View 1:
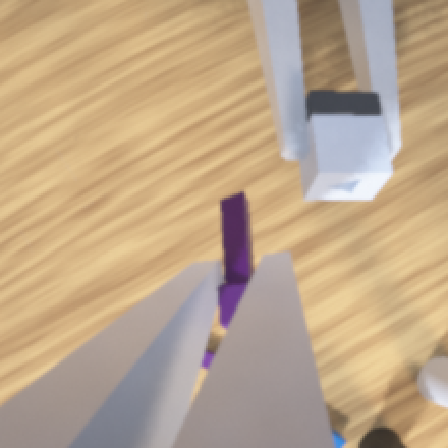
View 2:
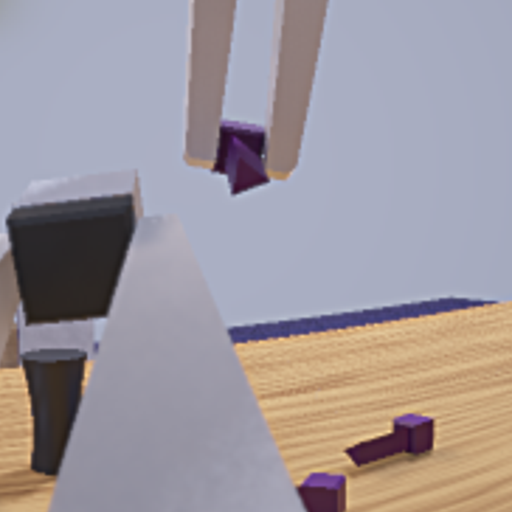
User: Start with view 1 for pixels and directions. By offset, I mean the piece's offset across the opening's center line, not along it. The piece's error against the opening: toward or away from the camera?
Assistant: Toward

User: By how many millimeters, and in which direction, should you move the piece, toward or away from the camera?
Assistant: 11.2 mm away from the camera

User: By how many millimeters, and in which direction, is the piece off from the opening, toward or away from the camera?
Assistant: 11.2 mm toward the camera

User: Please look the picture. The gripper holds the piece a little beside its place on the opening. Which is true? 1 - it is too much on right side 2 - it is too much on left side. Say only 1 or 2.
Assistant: 2

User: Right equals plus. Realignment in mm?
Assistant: 30.0 mm

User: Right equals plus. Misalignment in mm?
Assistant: -30.0 mm

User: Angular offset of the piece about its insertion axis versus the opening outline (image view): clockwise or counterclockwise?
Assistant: counterclockwise

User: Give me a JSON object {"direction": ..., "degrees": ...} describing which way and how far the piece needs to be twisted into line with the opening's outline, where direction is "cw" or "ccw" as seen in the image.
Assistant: {"direction": "cw", "degrees": 16}
